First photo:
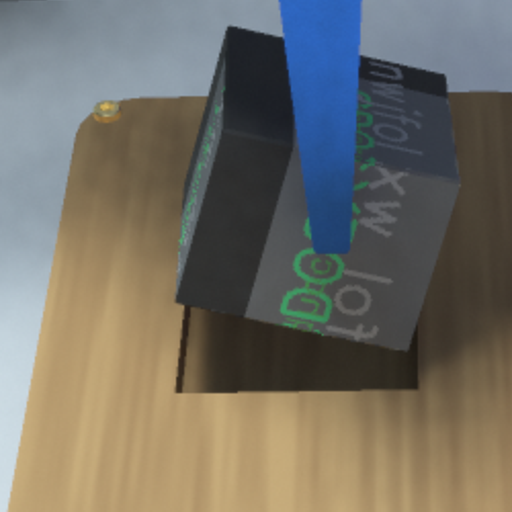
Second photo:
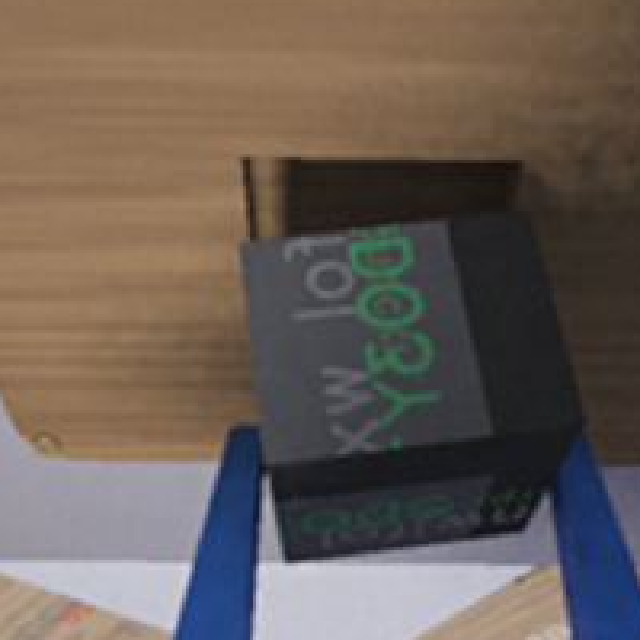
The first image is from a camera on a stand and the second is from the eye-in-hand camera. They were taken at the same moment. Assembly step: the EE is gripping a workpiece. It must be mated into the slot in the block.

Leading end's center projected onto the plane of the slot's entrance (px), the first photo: [293, 312]
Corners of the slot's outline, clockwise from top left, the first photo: [191, 240], [416, 236], [418, 389], [174, 393]
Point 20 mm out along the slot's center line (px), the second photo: [379, 358]
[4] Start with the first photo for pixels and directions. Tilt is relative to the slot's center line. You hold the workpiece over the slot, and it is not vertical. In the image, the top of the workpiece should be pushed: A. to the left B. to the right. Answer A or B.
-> A
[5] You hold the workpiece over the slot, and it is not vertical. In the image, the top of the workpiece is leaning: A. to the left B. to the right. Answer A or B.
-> B
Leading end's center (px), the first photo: [290, 267]
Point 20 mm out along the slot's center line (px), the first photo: [295, 220]
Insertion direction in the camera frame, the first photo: [0.02, 0.86, 0.51]
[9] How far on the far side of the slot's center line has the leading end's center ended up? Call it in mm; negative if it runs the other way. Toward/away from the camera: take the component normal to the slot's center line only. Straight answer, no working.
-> 0
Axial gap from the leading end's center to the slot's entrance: 10 mm
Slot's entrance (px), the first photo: [300, 312]
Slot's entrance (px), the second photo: [377, 273]
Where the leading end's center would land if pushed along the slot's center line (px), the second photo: [377, 267]
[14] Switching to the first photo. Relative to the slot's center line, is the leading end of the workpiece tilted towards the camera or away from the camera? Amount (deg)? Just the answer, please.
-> Towards, 8°
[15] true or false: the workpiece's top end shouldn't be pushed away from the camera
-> true
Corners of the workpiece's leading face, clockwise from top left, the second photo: [242, 242], [524, 210], [482, 356], [264, 382]
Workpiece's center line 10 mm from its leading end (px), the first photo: [305, 218]
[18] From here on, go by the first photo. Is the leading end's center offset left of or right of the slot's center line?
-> Left
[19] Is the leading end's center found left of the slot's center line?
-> Yes
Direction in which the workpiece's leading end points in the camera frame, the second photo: [-0.14, -0.92, 0.37]
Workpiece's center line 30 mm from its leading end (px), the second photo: [411, 486]
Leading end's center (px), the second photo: [378, 307]
